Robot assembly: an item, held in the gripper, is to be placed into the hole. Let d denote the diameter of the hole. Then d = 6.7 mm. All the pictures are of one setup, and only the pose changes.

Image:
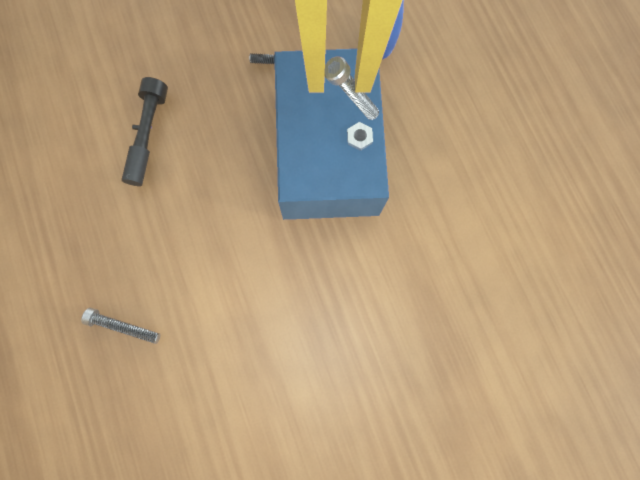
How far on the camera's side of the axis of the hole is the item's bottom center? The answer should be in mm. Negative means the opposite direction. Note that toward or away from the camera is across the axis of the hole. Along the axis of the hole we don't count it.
-0.9
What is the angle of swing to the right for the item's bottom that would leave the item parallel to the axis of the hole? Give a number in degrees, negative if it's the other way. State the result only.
-26
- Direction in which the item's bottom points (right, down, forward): [0.46, 0.17, 0.87]

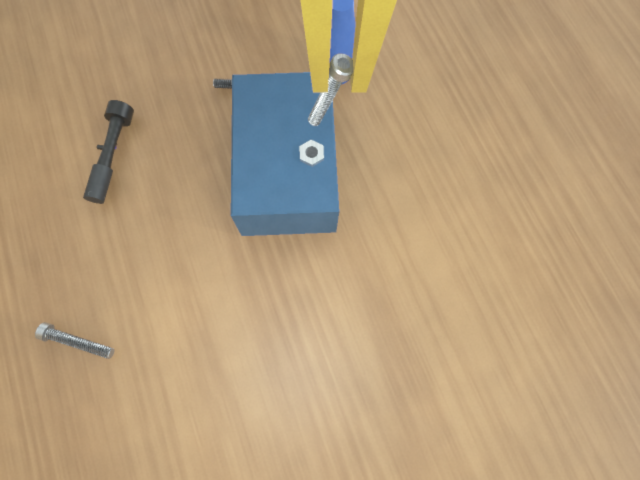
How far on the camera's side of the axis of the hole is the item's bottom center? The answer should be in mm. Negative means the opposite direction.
-0.8
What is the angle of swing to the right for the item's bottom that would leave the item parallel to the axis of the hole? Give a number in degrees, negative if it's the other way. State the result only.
+16
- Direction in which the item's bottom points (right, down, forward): [-0.27, 0.26, 0.93]

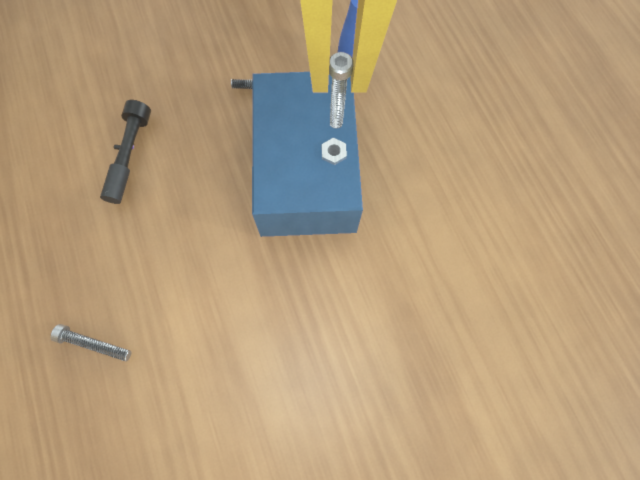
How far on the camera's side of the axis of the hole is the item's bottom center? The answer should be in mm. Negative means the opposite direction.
0.0
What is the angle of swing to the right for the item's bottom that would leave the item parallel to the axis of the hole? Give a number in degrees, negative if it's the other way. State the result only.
0
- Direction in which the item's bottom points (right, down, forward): [0.00, 0.30, 0.95]

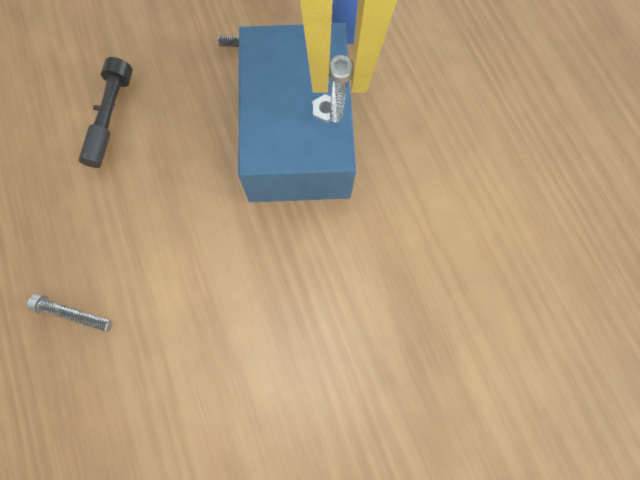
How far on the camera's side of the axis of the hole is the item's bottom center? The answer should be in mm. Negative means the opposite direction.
+8.1
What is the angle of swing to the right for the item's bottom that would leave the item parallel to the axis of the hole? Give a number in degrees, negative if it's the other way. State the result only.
0
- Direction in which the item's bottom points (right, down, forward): [0.00, 0.19, 0.98]

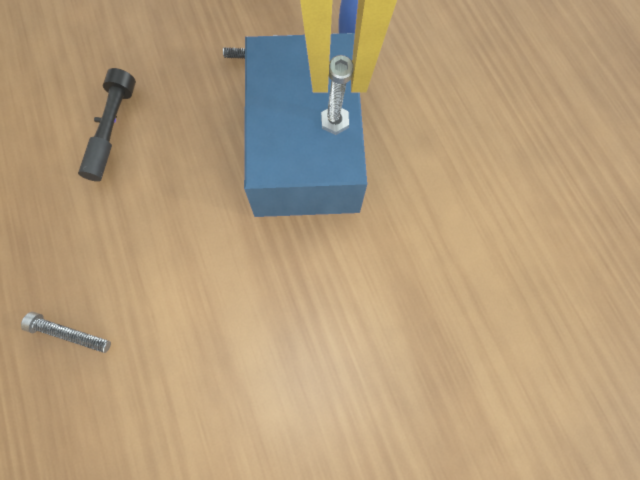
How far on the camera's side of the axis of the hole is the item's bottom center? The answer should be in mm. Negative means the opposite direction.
-0.9
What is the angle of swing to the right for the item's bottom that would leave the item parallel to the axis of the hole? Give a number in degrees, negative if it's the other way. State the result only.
+2
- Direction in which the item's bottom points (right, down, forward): [-0.03, 0.17, 0.98]
